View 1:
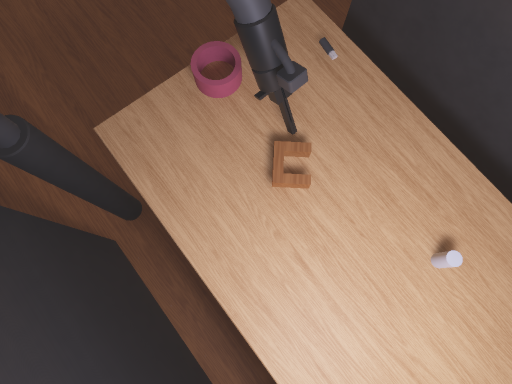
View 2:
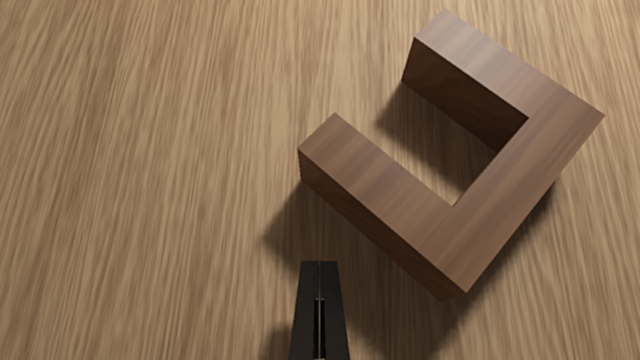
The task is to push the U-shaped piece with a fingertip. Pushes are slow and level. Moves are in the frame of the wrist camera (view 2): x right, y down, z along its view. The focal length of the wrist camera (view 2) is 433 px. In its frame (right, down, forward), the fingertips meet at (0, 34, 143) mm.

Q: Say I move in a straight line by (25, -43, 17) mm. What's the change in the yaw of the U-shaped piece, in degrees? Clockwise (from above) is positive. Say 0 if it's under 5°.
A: 19

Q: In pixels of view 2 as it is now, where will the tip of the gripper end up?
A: (387, 156)

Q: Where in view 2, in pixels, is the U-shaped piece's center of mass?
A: (455, 159)

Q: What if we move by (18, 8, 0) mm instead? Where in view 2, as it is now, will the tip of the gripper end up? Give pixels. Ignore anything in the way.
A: (372, 308)

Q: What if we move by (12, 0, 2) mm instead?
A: (354, 282)

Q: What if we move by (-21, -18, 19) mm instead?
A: (263, 224)
